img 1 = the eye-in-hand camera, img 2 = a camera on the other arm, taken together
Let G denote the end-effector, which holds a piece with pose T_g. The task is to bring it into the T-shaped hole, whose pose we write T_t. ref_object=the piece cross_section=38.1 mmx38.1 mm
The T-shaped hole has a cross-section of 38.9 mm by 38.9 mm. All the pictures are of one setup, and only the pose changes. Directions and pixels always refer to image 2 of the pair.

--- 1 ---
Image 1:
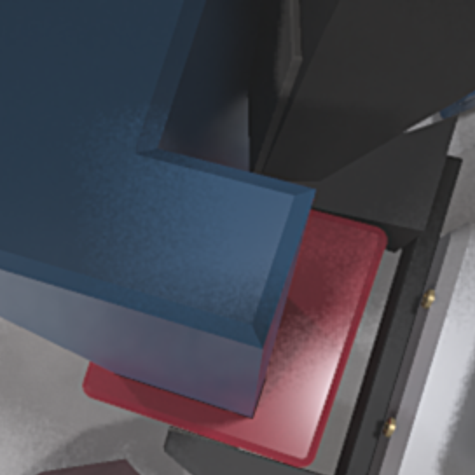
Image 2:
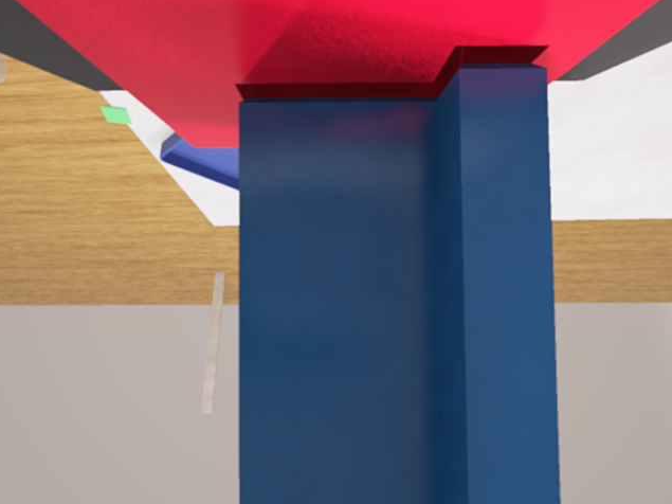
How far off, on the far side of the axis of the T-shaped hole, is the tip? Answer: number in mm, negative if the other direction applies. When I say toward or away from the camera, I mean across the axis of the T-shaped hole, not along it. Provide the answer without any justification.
0.0
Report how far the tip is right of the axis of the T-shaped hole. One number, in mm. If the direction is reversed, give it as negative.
0.1

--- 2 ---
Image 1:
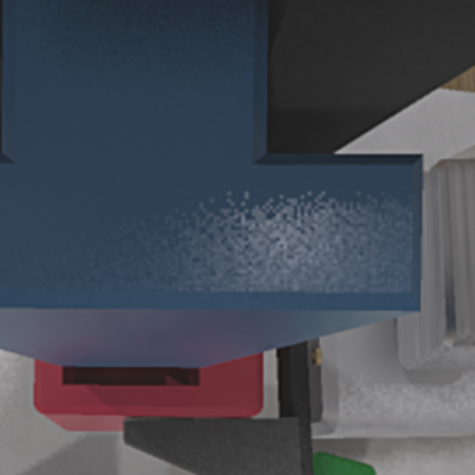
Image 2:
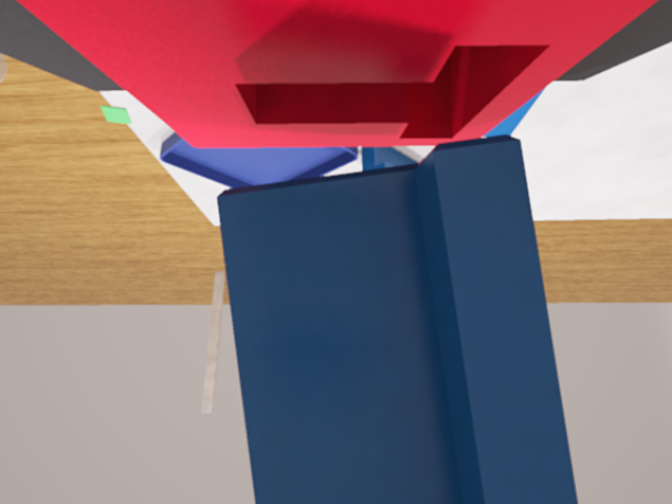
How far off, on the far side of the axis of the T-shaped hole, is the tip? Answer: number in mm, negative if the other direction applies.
-0.4
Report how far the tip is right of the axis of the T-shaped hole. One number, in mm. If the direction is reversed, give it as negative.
-3.3

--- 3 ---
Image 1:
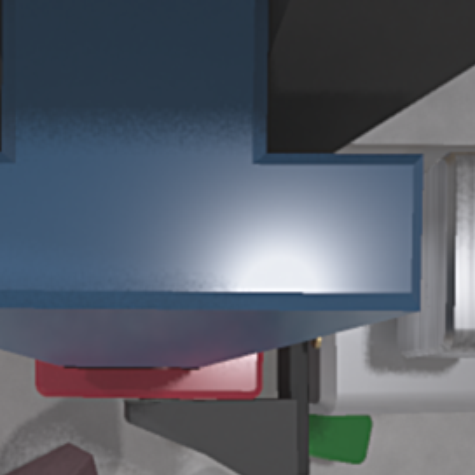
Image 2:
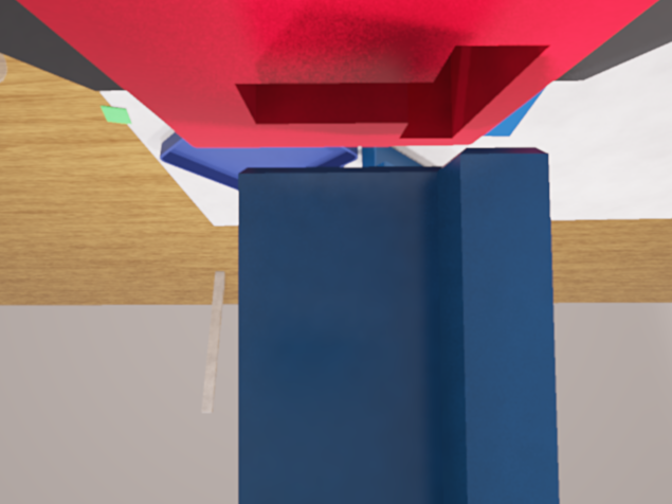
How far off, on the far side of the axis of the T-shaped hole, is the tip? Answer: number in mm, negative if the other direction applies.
0.0
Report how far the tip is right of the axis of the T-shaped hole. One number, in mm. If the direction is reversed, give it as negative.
0.0

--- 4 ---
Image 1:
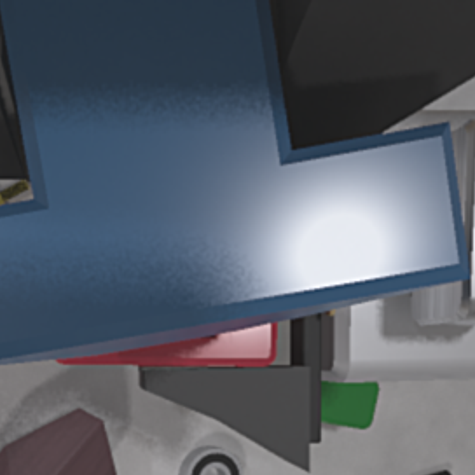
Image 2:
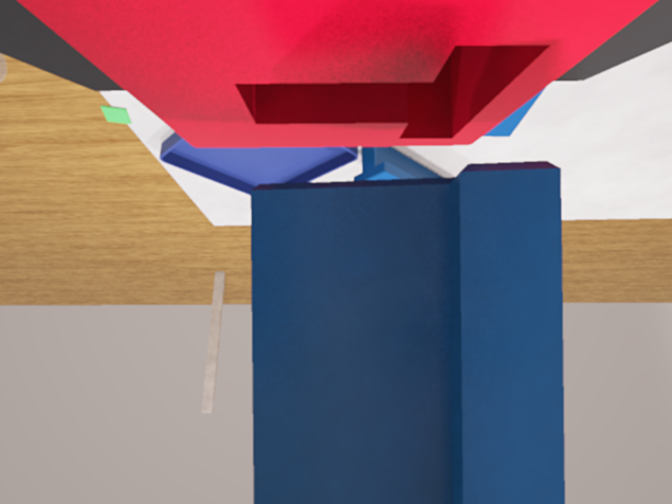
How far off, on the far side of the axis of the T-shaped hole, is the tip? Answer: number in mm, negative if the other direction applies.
-1.0
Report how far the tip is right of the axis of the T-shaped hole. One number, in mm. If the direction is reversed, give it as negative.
2.7
